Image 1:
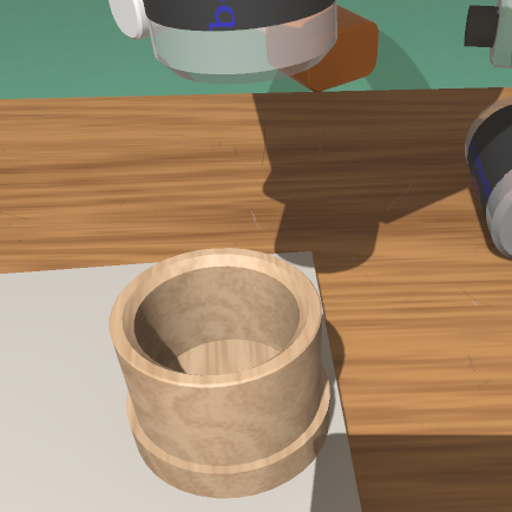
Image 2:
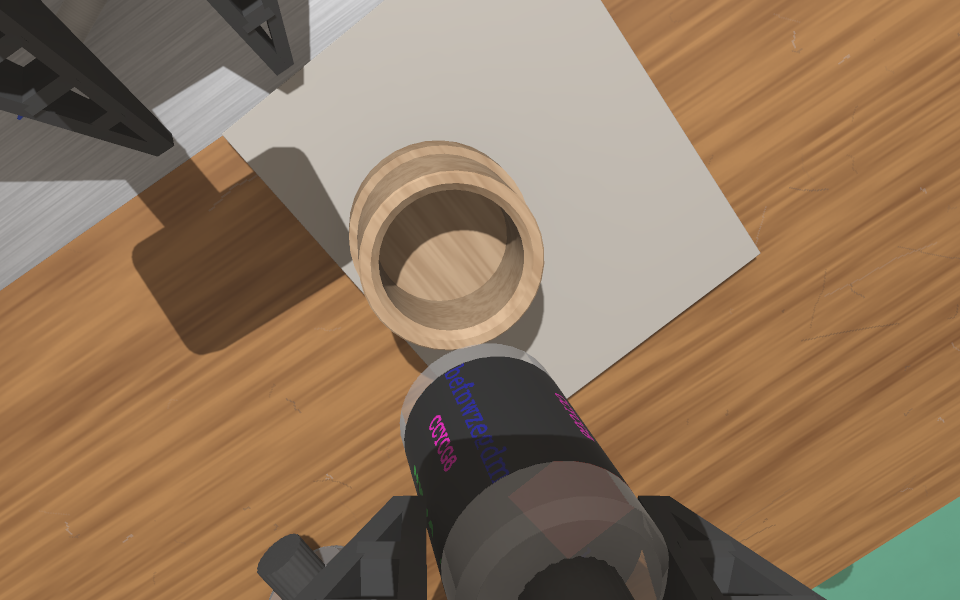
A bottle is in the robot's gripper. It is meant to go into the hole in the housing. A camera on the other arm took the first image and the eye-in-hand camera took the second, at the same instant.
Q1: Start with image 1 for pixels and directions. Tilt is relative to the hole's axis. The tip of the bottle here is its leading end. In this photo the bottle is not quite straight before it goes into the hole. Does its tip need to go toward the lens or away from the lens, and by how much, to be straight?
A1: Away from the lens, 5°

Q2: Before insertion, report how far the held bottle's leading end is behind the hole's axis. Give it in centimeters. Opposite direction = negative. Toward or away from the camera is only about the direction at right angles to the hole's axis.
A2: +1.20

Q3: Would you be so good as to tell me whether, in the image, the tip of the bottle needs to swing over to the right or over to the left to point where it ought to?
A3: It needs to swing 2° over to the left.

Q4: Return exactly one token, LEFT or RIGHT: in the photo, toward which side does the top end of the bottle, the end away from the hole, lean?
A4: LEFT

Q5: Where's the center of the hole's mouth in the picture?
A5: (216,309)

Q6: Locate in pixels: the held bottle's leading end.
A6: (247,56)

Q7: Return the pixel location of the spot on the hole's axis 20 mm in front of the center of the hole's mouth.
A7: (202,219)

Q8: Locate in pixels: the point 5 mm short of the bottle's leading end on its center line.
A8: (243,20)

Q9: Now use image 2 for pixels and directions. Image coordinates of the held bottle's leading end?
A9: (477,411)

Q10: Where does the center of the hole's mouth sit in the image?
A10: (453,264)

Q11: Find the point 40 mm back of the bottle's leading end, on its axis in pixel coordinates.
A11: (545,553)

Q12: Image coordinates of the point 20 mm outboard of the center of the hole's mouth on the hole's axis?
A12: (465,292)

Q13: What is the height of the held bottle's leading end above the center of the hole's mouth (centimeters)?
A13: 4.10 cm

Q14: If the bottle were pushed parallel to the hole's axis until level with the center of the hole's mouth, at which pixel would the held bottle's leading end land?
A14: (450,330)

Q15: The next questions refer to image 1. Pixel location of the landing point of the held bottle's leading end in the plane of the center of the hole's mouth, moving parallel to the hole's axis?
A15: (263,268)

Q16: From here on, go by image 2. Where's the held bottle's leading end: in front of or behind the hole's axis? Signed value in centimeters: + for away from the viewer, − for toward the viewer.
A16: +1.48

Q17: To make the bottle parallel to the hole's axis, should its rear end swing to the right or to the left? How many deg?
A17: Left, 4 degrees
